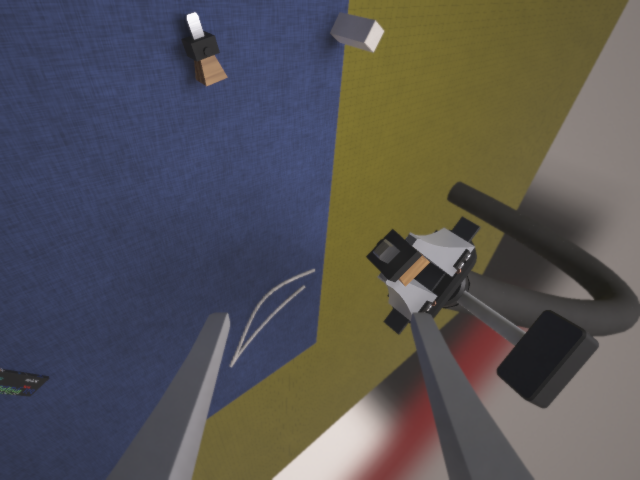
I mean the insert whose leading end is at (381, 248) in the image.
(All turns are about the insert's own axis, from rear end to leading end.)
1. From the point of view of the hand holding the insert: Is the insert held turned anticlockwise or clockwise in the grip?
anticlockwise
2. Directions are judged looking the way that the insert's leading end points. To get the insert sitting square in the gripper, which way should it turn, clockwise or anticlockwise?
clockwise
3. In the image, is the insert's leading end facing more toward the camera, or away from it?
toward
